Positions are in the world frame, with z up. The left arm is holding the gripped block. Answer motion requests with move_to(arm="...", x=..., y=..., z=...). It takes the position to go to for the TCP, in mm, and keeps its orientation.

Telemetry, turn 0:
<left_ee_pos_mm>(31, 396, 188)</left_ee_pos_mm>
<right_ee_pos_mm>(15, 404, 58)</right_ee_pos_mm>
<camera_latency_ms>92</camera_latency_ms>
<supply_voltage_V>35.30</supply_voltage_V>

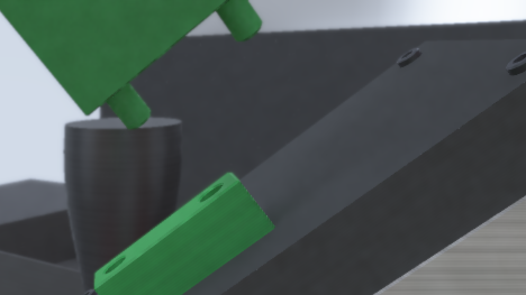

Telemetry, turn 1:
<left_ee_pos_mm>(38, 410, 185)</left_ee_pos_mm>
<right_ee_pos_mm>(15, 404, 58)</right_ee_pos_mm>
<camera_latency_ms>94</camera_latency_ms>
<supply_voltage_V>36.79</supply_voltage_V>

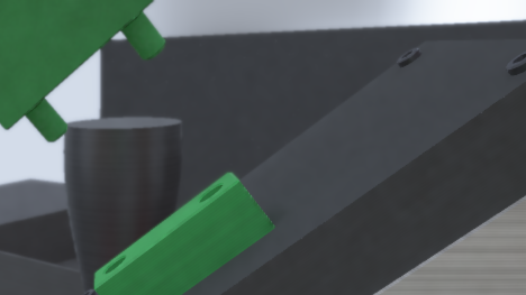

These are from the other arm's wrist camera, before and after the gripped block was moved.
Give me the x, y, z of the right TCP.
(15, 404, 58)
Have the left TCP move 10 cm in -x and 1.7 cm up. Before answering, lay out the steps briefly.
Now at (38, 410, 185)
Move by (-100, 0, 17)
x: 38 - 100 = -62
y: 410 + 0 = 410
z: 185 + 17 = 202
Answer: move_to(arm="left", x=-62, y=410, z=202)
